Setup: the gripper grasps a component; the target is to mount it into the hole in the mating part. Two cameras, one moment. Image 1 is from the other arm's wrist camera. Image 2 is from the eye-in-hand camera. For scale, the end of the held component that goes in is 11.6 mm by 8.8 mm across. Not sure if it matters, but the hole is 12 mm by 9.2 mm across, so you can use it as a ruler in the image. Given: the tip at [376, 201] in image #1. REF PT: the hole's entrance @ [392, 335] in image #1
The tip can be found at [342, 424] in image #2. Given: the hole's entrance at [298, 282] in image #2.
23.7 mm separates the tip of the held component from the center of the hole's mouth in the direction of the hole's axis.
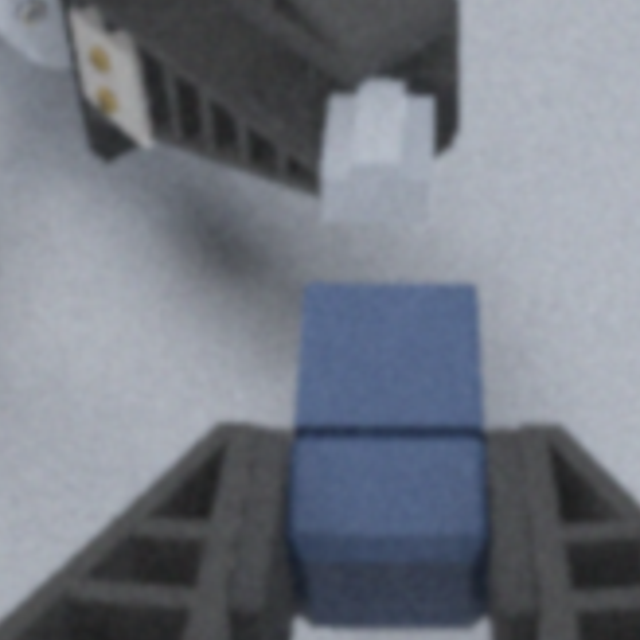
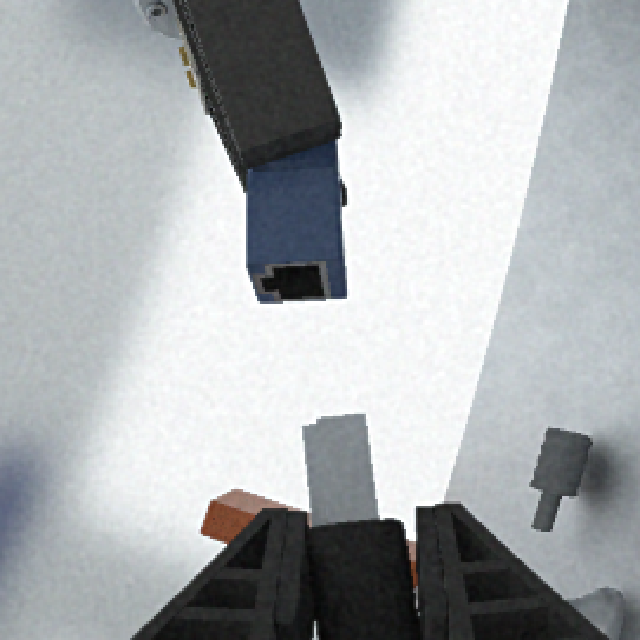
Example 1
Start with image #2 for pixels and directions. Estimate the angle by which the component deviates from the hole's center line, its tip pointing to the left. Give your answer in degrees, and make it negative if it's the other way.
3

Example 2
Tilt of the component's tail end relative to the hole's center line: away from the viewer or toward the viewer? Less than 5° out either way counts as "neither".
neither

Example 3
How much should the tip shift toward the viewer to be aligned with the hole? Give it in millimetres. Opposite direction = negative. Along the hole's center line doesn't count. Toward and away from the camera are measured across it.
-2

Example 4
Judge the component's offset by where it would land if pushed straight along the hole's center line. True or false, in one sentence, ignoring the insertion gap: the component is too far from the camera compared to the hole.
False, it is not too far from the camera.
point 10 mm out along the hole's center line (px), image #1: [393, 258]
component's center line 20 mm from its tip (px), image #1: [384, 91]
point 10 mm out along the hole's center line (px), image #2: [301, 342]
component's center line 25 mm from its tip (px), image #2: [364, 599]
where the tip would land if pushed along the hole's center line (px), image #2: [333, 274]
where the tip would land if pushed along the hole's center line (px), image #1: [371, 371]
